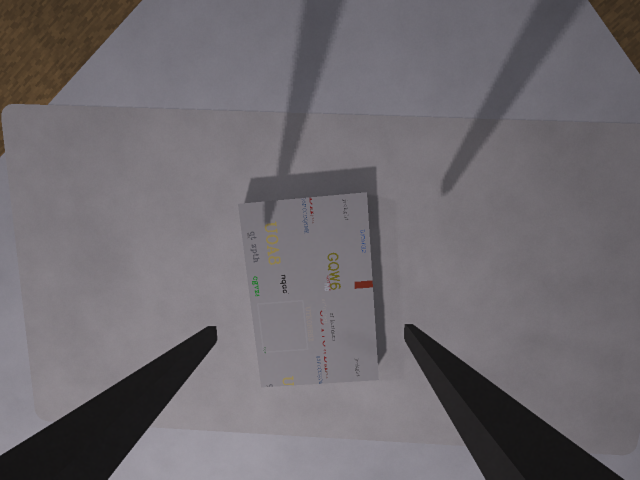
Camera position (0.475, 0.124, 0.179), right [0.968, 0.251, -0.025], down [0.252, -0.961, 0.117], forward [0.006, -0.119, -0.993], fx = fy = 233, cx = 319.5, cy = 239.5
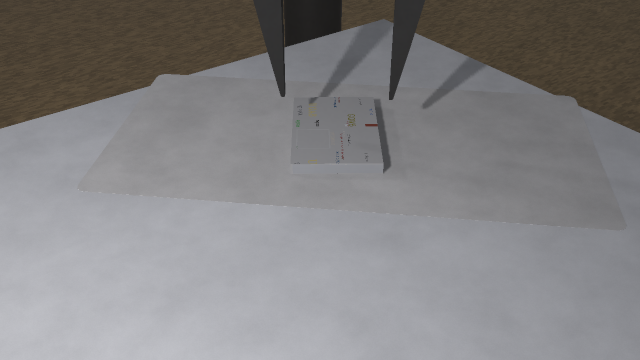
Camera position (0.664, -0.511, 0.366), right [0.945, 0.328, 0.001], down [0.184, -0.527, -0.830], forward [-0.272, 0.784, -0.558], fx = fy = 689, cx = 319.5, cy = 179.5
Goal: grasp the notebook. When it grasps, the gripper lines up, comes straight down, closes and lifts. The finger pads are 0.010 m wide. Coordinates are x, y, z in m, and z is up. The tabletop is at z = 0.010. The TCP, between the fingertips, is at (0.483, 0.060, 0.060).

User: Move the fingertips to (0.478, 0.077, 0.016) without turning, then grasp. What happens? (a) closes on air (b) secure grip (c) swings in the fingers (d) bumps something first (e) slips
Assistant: b

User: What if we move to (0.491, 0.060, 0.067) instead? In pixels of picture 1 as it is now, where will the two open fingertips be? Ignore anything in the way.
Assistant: (225, 343) and (423, 341)
